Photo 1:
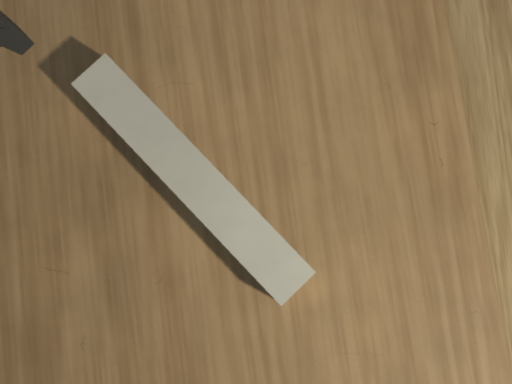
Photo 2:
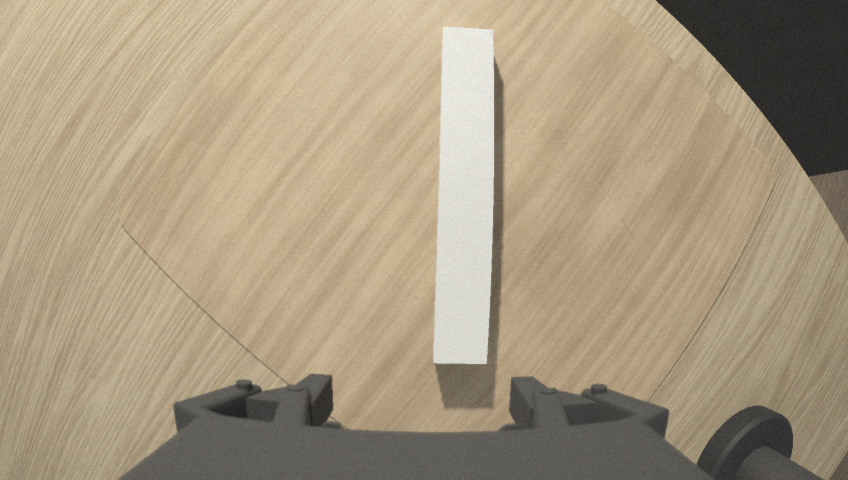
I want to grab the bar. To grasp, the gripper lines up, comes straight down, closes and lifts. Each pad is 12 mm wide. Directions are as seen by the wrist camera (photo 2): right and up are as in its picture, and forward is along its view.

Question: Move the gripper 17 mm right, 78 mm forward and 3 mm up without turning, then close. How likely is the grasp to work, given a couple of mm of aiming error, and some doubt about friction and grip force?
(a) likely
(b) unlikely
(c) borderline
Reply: b

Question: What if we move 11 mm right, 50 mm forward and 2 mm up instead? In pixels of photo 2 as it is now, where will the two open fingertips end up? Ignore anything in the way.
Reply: (382, 348) and (512, 348)

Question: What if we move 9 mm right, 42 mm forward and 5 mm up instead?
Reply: (374, 347) and (511, 347)
